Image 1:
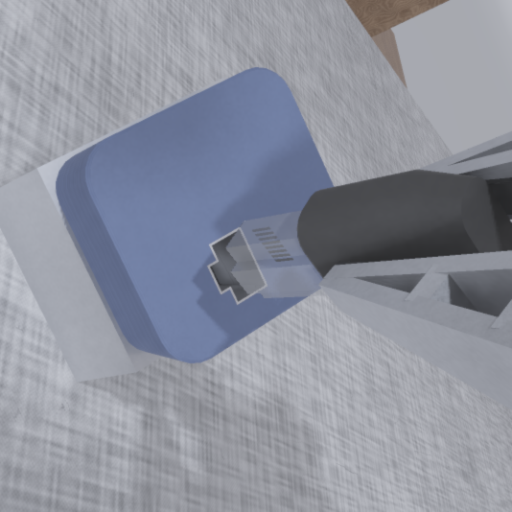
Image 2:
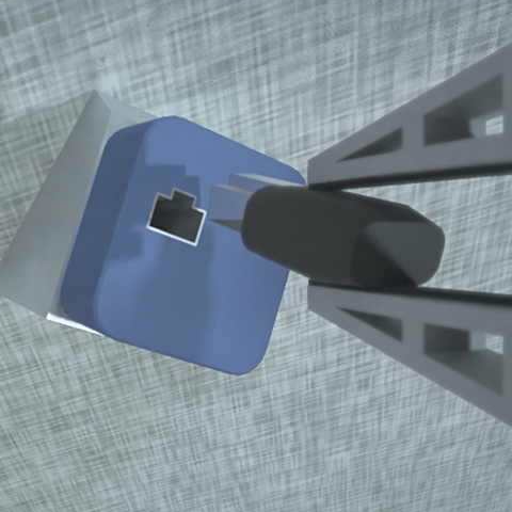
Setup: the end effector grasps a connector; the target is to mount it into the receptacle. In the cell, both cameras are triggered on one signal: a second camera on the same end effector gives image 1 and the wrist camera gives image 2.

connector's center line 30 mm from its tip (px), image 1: (446, 238)

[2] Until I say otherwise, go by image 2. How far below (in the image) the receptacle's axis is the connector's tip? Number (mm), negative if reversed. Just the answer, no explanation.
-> -3

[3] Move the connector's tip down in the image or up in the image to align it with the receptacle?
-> down

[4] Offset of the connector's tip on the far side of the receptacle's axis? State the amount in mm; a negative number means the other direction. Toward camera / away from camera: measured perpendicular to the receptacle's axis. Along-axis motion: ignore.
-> 5

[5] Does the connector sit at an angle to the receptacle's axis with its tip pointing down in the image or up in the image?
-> up

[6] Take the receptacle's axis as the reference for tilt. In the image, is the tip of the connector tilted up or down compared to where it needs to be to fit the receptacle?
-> up
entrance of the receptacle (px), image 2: (176, 219)
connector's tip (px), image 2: (236, 202)
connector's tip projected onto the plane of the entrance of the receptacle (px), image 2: (196, 203)

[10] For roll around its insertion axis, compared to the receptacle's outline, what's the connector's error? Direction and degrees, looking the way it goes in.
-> Counterclockwise 18°

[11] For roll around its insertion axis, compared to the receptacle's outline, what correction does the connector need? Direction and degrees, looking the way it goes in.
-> Clockwise 18°
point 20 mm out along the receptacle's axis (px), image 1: (315, 263)
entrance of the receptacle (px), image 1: (238, 265)
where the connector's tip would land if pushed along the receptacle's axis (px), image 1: (211, 261)
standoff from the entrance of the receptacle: 12 mm
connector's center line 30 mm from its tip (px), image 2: (365, 244)

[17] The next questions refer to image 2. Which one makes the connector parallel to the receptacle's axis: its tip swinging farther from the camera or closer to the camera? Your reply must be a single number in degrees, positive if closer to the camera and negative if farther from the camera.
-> 6

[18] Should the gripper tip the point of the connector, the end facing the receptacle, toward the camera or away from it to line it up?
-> Toward the camera
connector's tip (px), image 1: (252, 259)

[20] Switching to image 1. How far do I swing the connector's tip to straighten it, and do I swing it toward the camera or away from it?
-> 13°, away from the camera

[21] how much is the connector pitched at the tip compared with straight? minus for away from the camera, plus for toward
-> +13°
